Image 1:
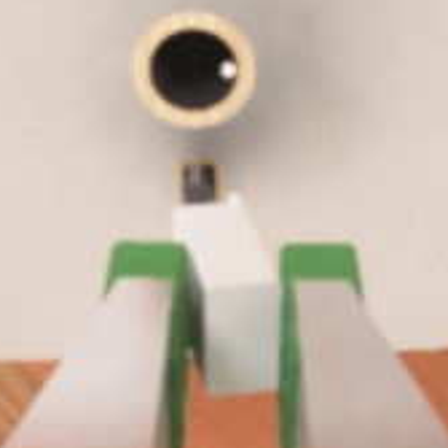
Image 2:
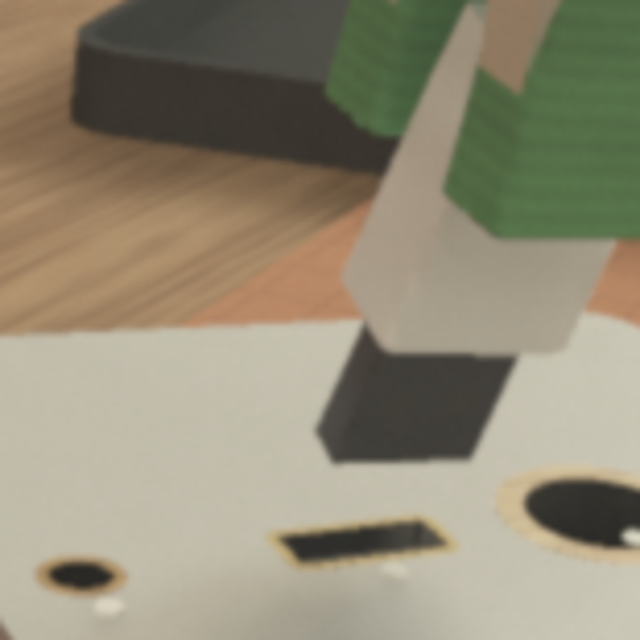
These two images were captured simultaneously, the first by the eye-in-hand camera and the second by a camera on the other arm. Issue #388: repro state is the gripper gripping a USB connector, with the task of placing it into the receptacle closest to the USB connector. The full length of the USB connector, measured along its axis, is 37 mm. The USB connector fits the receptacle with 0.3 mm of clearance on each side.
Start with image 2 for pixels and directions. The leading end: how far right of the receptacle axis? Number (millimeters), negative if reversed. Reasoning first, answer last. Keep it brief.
Leading end at (393, 447), receptacle at (364, 541)
Gap along the axis ≈ 7.6 mm
Pushed straight in, it lands at (367, 538)
Its miss has a component of 2.2 px right
Scale that way ≈ 13.13 px/mm
Offset = 2.2 / 13.13 = 0.2 mm
Final answer: 0.2
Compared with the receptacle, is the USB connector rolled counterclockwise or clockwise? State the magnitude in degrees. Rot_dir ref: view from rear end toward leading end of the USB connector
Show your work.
Across its leading end, its midline runs from (321, 449) to (461, 446)
Matched to the receptacle, that would run from (322, 451) to (460, 444)
So it's rolled about 2° clockwise
Final answer: clockwise, 2°
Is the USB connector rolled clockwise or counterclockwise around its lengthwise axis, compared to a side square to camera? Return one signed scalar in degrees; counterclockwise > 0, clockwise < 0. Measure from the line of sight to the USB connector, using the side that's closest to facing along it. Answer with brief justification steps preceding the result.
Across its leading end, its midline runs from (321, 449) to (461, 446)
Square to the camera, that would run from (319, 422) to (465, 472)
So it's rolled about 34° counterclockwise
Final answer: 34
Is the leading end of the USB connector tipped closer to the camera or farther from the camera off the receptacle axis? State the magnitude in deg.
farther, 8°
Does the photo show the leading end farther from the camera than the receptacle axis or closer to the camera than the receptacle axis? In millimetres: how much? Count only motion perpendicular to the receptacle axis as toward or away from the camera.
farther, 0.7 mm
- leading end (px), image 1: (195, 220)
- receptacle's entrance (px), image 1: (200, 201)
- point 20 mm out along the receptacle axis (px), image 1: (196, 263)
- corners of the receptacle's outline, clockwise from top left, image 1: (182, 165), (214, 164), (217, 236), (186, 236)
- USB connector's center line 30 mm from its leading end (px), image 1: (233, 313)
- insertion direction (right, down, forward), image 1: [0.02, -0.48, 0.88]
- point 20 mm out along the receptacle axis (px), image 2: (431, 301)
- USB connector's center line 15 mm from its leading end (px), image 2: (467, 286)
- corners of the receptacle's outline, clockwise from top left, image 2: (274, 536), (422, 519), (451, 547), (301, 566)
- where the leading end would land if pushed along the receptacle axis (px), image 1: (196, 198)
